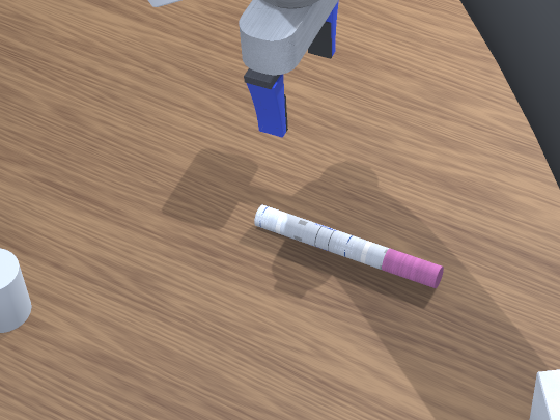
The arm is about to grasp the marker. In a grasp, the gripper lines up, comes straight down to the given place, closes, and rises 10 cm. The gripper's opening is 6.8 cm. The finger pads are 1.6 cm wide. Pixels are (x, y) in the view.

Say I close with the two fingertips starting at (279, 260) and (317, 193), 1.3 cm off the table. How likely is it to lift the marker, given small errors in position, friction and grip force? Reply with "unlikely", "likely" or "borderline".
borderline
